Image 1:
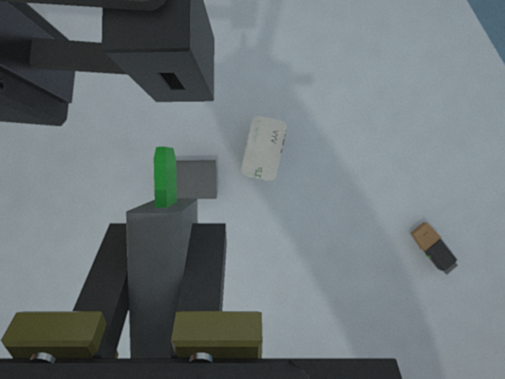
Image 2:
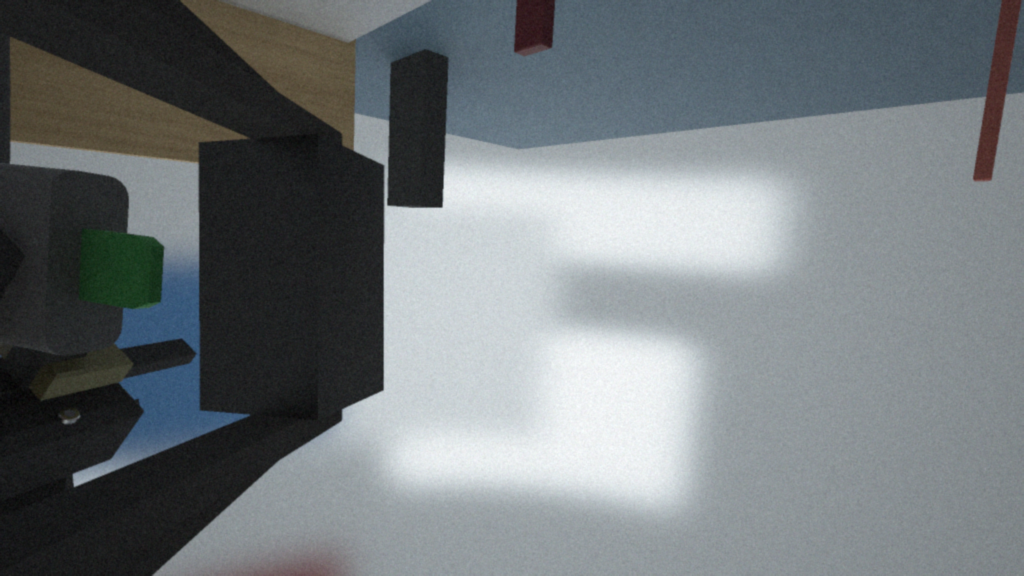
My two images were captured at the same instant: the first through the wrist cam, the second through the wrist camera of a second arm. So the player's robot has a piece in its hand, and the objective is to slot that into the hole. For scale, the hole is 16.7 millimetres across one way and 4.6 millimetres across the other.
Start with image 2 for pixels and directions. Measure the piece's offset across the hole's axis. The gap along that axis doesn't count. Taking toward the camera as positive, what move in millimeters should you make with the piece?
-2.2 mm

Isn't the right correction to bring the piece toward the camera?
No

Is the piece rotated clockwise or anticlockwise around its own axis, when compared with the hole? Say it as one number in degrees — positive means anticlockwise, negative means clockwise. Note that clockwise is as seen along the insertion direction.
-2

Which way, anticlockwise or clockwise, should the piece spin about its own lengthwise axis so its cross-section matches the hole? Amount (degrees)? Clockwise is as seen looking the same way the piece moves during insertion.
anticlockwise, 2 degrees

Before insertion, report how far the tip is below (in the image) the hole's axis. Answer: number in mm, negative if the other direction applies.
-0.4

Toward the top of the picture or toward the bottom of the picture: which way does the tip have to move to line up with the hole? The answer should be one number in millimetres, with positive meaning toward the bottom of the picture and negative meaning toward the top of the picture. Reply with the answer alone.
0.4

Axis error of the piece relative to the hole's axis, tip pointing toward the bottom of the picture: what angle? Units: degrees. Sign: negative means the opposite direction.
7
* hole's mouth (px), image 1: (172, 81)
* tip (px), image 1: (165, 147)
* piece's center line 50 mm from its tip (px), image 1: (168, 297)
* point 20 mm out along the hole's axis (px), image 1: (171, 142)
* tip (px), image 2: (156, 274)
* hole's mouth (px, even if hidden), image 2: (248, 277)
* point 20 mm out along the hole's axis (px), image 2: (171, 276)
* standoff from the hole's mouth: 21.5 mm
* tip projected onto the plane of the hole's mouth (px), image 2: (240, 275)
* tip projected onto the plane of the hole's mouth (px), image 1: (165, 82)

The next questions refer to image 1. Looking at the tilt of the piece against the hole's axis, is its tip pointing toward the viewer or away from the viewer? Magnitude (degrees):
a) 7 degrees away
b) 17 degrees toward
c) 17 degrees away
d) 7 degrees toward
d

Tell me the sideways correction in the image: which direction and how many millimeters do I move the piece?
Right, 2.0 mm

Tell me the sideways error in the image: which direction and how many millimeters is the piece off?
Left, 2.0 mm
